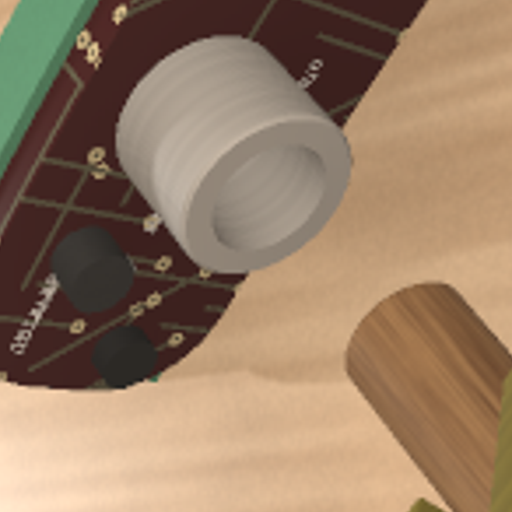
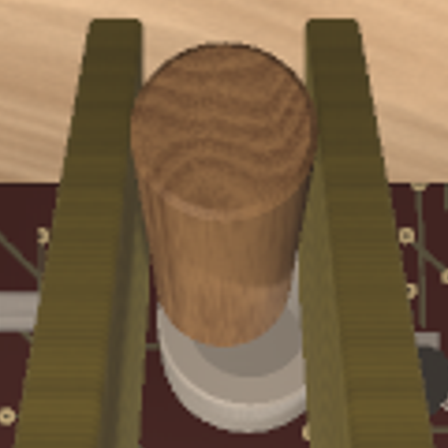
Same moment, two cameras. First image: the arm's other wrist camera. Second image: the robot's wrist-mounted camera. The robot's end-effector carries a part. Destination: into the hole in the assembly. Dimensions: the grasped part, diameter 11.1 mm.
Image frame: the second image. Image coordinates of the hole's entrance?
x=249, y=317
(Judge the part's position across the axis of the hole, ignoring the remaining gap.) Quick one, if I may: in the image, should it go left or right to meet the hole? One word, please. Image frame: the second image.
right
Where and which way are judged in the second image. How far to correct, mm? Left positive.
-2.5 mm
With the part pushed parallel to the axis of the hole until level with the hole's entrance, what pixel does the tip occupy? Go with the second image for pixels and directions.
x=223, y=341
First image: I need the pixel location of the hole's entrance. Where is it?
x=269, y=198
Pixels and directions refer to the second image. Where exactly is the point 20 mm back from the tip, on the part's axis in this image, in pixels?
x=223, y=221
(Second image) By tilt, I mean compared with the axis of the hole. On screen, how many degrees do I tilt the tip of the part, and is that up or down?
2°, down
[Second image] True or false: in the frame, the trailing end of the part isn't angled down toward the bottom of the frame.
False
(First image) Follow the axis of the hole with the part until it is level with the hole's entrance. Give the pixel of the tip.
x=265, y=172
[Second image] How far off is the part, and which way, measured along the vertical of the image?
2.4 mm toward the bottom
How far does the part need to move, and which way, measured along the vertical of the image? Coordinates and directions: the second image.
2.4 mm toward the top
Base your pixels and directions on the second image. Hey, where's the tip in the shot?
x=223, y=281
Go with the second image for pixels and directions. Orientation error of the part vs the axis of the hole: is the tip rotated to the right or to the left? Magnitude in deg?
0°
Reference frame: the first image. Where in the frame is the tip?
x=401, y=332
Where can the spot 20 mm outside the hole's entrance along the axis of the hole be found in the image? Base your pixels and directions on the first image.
x=387, y=338
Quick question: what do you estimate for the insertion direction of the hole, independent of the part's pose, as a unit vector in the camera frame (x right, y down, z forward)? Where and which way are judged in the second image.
[0.00, 0.31, 0.95]
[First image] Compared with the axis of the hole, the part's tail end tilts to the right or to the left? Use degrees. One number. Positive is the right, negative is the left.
-1
